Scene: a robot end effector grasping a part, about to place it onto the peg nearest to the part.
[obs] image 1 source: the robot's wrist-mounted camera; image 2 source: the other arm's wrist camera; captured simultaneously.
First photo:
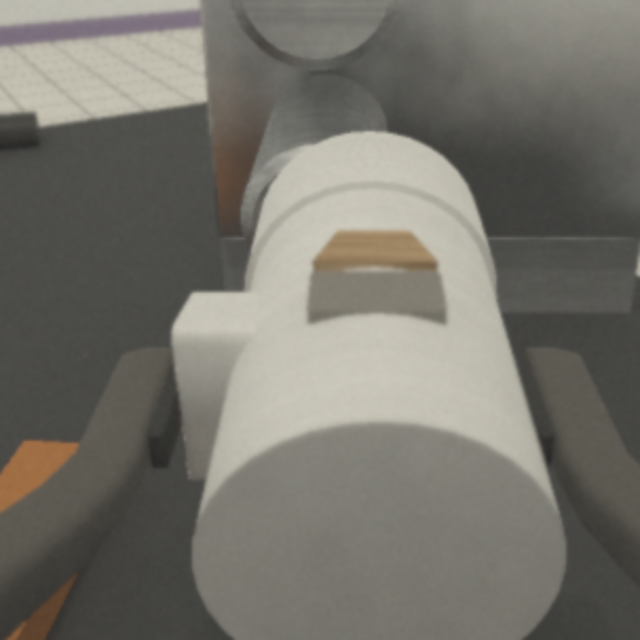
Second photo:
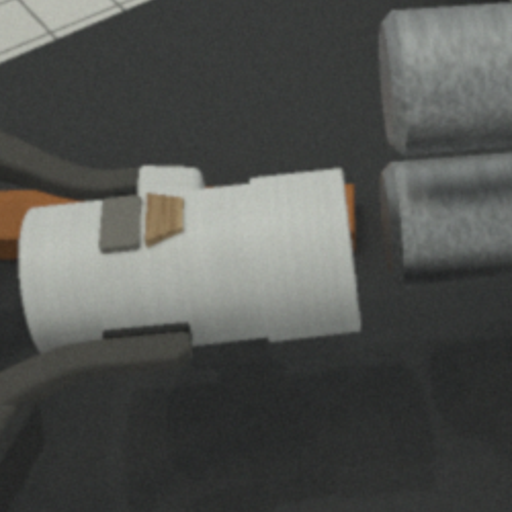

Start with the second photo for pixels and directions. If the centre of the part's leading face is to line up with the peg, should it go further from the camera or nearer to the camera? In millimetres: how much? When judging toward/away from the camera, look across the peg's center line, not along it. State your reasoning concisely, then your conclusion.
The second photo: leading end at (351, 249), peg at (385, 225)
The first photo: leading end at (368, 235), peg at (319, 225)
Let g be the gap along the axis, d the offset away from the second photo's camera, and s the offset downward in the second photo
s ≈ 4.4 mm
In the second photo it looks 7.3 mm out along the axis: 1.0 g + 0.08 d = 7.3
In the first photo it looks 0.8 mm out along the axis: 0.4 g + 0.74 d + 0.54 s = 0.8
Solving: g = 7.8 mm, d = -6.4 mm
So: 6.4 mm further

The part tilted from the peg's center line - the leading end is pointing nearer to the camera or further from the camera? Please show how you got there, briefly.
If it were straight, the part would be seen about 87° from end-on
It's seen about 90° from end-on
Its rear end leans 90 - 87 = 3° further from the camera, so its leading end points nearer to the camera
So: Nearer
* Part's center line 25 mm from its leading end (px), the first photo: (371, 328)
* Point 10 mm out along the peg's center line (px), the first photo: (317, 253)
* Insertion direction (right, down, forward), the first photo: [0.00, -0.41, 0.91]
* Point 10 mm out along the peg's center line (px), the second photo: (337, 229)
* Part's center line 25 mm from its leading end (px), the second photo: (225, 264)
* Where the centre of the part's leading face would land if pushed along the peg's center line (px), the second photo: (390, 246)
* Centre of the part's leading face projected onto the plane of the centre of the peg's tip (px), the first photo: (367, 214)

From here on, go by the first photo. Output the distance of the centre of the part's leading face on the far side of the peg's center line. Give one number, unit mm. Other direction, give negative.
-2.1

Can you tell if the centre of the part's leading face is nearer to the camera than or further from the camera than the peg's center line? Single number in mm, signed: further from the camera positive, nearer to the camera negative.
-2.1
